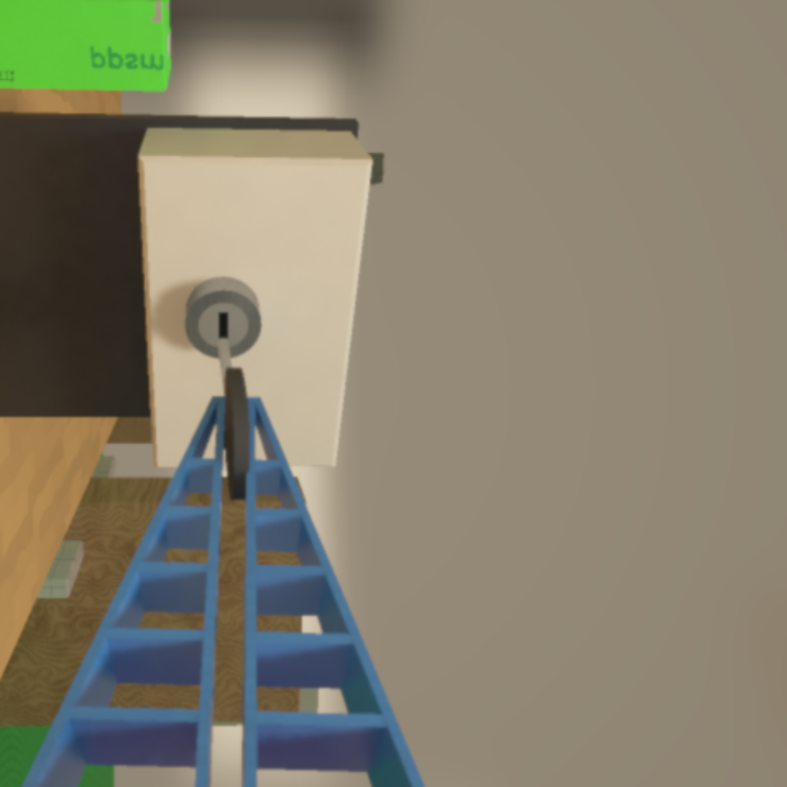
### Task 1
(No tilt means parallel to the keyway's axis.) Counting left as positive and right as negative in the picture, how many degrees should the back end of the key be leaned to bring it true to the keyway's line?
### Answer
3°
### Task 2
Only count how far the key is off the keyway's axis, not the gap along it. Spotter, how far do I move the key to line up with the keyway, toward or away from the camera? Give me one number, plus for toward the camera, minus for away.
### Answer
+1 mm
